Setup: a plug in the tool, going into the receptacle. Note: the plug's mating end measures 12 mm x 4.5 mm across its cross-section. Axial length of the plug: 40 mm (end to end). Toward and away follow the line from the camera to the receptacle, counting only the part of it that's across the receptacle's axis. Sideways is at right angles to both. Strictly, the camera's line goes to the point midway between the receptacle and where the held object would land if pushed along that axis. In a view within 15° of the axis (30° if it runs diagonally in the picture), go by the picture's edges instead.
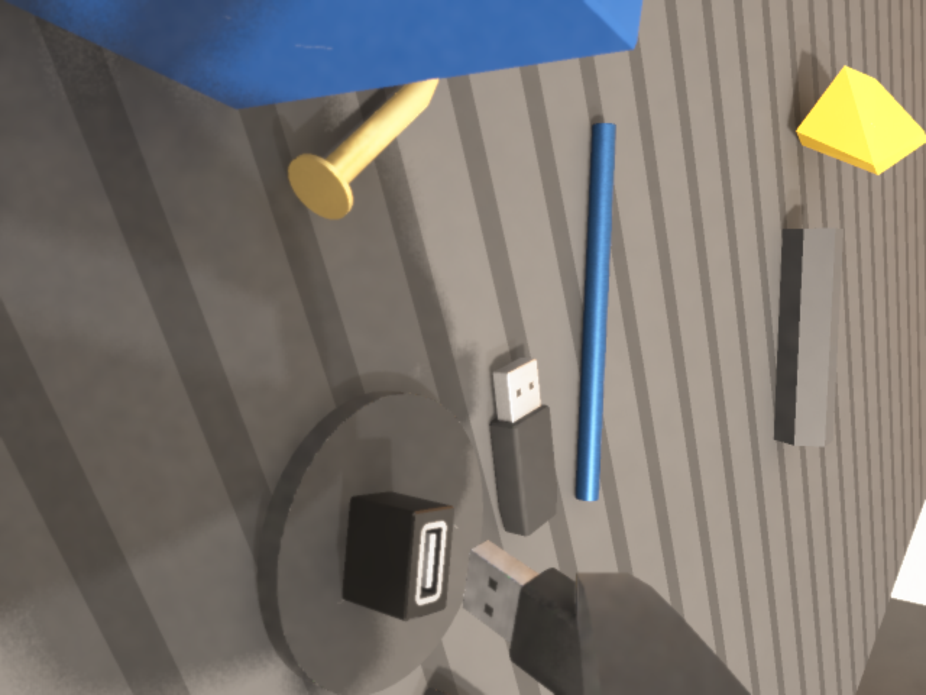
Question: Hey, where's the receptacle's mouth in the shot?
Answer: (431, 562)

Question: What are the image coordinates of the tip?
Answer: (474, 573)

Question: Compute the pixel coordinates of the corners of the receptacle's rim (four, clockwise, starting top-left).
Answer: (425, 529), (442, 526), (436, 594), (419, 599)

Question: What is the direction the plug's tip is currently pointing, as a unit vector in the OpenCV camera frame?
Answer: [-0.72, -0.36, 0.60]

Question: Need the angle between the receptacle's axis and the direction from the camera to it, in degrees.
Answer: 53°

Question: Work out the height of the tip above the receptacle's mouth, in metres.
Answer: 0.0130 m

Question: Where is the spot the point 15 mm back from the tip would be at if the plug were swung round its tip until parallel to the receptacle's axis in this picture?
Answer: (551, 595)

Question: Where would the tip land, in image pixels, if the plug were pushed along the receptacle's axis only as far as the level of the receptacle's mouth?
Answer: (415, 556)

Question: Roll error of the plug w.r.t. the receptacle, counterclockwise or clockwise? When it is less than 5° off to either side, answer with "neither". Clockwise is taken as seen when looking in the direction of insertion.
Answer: counterclockwise

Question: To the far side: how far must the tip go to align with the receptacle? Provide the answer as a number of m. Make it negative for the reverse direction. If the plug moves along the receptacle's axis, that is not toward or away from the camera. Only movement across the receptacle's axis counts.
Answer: 0.0049

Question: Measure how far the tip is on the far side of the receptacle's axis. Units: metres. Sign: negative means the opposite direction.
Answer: -0.0049

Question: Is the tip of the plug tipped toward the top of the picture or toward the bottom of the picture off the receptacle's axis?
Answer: up

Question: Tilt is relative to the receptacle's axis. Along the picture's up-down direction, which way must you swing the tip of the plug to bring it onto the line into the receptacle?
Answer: Downward
